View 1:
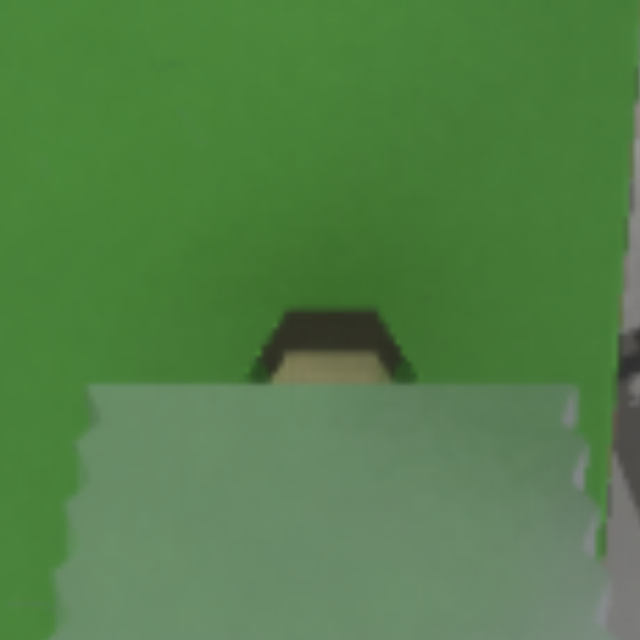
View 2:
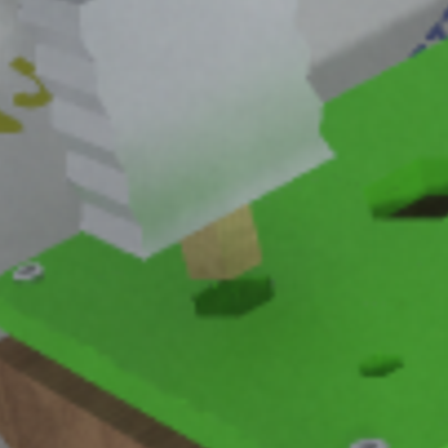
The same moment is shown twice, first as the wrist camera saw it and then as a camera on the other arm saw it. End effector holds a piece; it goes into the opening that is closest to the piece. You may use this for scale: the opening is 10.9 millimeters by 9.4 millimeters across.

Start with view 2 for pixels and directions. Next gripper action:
It's lined up and straight, so slide it straight in.
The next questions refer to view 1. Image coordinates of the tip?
(331, 415)
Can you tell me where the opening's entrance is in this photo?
(331, 379)
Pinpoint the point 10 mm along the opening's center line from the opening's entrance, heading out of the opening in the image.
(331, 455)
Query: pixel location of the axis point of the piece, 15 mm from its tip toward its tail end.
(331, 538)
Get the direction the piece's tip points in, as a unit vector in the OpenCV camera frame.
[0.00, -0.58, 0.82]
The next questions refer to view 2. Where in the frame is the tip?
(225, 262)
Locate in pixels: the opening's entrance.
(234, 296)
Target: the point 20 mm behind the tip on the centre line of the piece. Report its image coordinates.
(186, 114)
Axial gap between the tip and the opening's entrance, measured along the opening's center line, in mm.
4.8 mm
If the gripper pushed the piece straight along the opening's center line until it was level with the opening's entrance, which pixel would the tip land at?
(234, 296)
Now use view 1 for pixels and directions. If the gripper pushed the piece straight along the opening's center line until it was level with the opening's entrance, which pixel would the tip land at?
(331, 379)
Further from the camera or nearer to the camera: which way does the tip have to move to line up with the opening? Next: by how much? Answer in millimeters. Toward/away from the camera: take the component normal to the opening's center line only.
0.0 mm
